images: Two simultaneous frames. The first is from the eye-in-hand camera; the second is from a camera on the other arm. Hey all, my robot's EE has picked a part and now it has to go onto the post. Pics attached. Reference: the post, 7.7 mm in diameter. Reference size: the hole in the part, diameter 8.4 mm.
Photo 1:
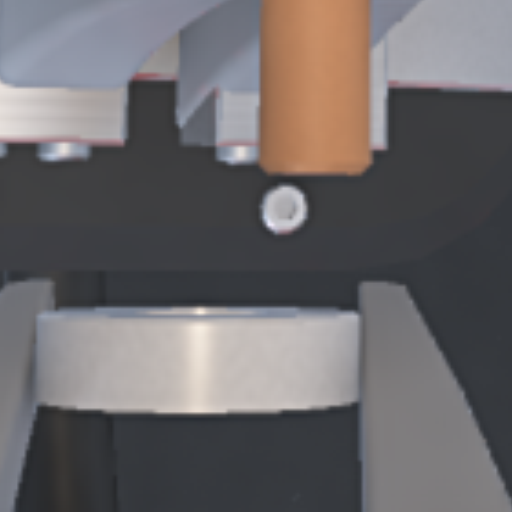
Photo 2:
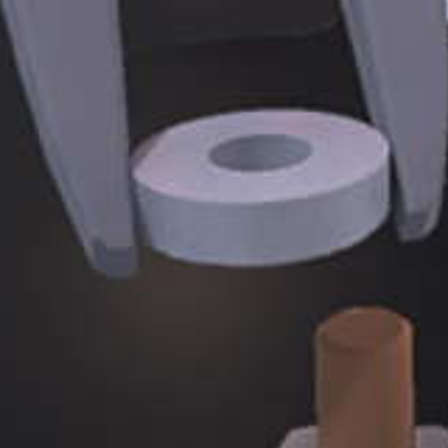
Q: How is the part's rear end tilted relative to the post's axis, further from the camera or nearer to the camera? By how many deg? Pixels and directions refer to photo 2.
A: 0.3° further
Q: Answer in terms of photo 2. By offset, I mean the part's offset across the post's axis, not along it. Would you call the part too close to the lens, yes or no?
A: No
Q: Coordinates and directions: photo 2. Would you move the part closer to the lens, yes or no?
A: Yes
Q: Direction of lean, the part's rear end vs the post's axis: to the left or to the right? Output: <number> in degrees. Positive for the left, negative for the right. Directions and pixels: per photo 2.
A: 0.1
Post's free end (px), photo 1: [314, 173]
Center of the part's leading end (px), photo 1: [200, 312]
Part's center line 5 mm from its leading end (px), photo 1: [197, 397]
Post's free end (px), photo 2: [363, 326]
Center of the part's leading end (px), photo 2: [262, 211]
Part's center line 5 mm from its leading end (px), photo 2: [261, 152]
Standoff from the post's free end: 9 mm
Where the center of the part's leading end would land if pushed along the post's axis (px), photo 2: [265, 310]
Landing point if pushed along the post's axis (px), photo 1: [204, 170]
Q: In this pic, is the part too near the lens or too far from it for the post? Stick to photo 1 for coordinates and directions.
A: Too near
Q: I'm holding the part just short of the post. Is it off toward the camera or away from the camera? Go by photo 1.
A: It's off toward the camera.
